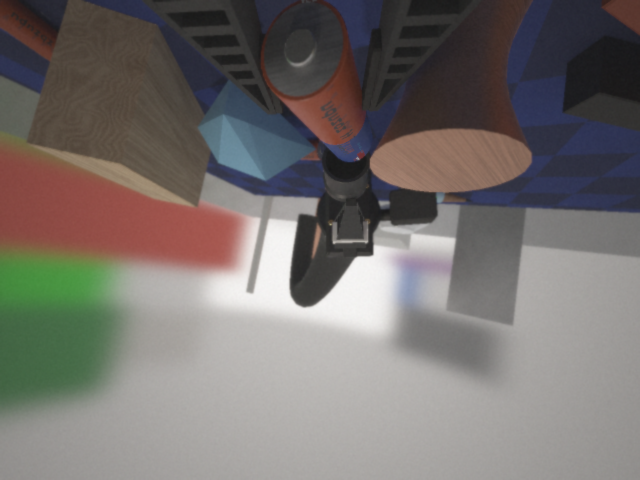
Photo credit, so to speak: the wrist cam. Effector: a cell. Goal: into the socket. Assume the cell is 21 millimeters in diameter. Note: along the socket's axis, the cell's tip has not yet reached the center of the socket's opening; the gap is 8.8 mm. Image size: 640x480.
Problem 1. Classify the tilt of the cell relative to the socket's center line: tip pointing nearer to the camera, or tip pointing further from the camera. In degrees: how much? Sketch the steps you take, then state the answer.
Tip at (351, 140)
50 mm back along its center line: (325, 93)
If it were straight, that would be at (356, 51)
The difference has a component of 34.9 px nearer to the camera
At about 3.06 px/mm, that's 34.9 / 3.06 = 11.4 mm
Its rear end leans asin(11.4 / 50) = 13° that way, so its tip points further from the camera
=> Further, 13°
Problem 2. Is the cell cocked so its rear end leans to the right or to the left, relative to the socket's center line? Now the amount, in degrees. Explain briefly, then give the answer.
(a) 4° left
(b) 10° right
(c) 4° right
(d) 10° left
Tip at (351, 140)
50 mm back along its center line: (325, 93)
If it were straight, that would be at (356, 51)
The difference has a component of 29.9 px to the left
At about 3.34 px/mm, that's 29.9 / 3.34 = 9.0 mm
Its rear end leans asin(9.0 / 50) = 10° that way, so its tip points to the right
=> d
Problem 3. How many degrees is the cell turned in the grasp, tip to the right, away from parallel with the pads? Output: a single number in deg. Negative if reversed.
14
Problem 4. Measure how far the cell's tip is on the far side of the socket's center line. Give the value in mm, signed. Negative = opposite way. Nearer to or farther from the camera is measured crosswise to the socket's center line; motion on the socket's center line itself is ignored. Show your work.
Tip at (351, 140), socket at (346, 159)
Gap along the axis ≈ 8.8 mm
Pushed straight in, it lands at (351, 149)
Its miss has a component of 10.3 px further from the camera
Scale that way ≈ 1.75 px/mm
Offset = 10.3 / 1.75 = 5.9 mm
=> 5.9
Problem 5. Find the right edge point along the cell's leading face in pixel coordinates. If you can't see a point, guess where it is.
(372, 139)
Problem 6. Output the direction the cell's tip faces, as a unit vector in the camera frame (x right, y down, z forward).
[0.29, -0.12, 0.95]
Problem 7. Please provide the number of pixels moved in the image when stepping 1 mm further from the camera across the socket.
1.8
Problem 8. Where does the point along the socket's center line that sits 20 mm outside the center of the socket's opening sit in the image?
(346, 140)
